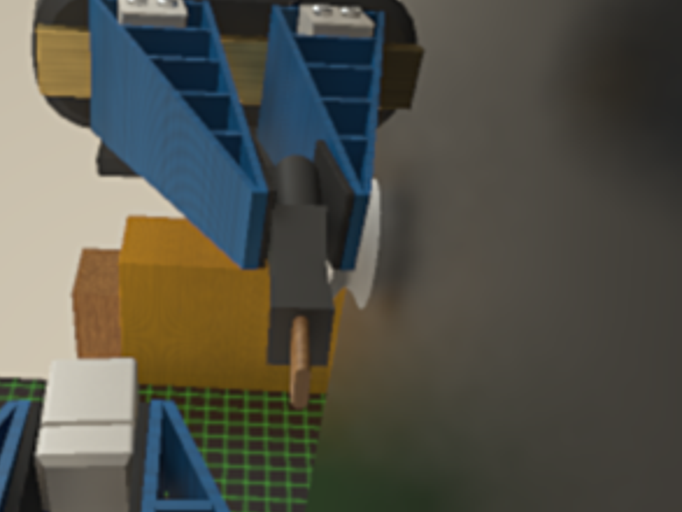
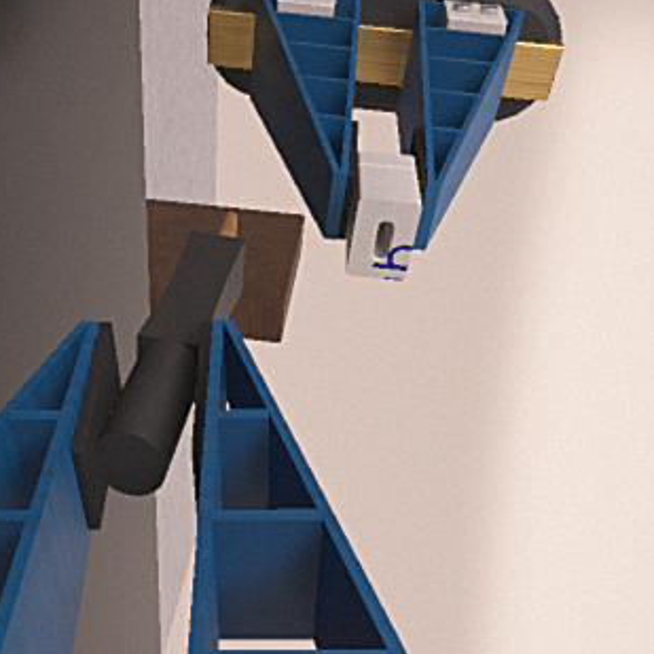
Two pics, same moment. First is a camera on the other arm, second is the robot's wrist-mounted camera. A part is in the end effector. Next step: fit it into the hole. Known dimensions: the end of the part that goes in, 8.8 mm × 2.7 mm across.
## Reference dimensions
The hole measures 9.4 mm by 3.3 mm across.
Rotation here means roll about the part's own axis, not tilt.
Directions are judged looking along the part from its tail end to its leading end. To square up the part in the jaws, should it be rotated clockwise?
no
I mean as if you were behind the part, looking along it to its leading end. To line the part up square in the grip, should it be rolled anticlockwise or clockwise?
anticlockwise
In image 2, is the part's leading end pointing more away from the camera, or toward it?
away
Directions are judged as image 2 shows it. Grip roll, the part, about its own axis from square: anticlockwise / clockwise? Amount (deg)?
clockwise, 5 degrees
